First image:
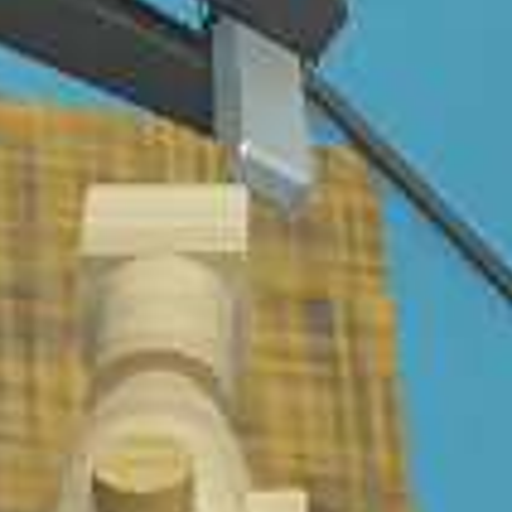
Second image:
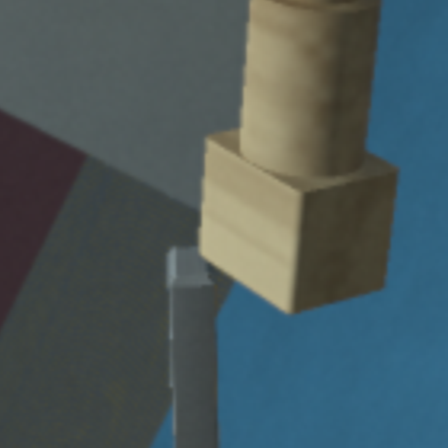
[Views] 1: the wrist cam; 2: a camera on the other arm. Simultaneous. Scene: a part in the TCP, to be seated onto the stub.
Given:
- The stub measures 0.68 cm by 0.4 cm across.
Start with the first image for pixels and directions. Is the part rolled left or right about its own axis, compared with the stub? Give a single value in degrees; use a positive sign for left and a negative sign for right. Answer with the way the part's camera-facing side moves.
34
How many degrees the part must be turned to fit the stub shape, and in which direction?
34° clockwise
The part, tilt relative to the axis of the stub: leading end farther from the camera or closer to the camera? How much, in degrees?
closer, 4°
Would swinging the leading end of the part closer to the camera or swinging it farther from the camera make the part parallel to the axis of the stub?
farther
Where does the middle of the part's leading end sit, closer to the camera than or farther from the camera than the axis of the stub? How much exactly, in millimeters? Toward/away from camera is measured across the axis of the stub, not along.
farther, 4 mm
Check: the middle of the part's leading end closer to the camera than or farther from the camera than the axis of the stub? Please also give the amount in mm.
farther, 4 mm
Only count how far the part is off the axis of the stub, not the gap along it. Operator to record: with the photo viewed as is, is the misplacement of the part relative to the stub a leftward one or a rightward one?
Leftward
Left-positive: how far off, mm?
8 mm
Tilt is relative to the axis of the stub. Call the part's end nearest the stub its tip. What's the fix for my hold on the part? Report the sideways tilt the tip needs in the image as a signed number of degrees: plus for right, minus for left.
-2°
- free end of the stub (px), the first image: (266, 182)
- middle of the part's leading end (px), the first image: (167, 240)
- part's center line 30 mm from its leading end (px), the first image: (155, 450)
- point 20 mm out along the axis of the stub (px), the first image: (275, 295)
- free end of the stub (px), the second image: (191, 260)
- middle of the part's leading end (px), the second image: (290, 272)
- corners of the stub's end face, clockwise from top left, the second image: (171, 245), (210, 244), (212, 276), (171, 277)
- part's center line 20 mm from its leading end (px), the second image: (312, 43)
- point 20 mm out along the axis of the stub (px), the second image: (186, 37)
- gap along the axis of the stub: 1 mm
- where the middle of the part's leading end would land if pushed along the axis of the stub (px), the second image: (290, 280)
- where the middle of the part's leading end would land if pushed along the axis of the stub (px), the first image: (167, 237)
